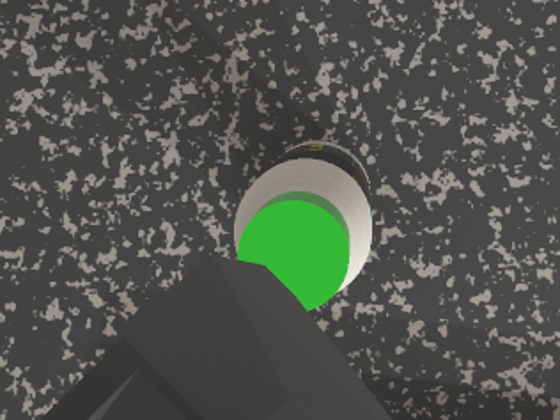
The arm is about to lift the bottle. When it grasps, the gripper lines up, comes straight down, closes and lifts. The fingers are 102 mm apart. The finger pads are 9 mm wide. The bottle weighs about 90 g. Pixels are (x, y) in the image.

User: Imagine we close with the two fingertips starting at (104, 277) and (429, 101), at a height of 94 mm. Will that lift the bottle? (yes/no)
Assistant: no
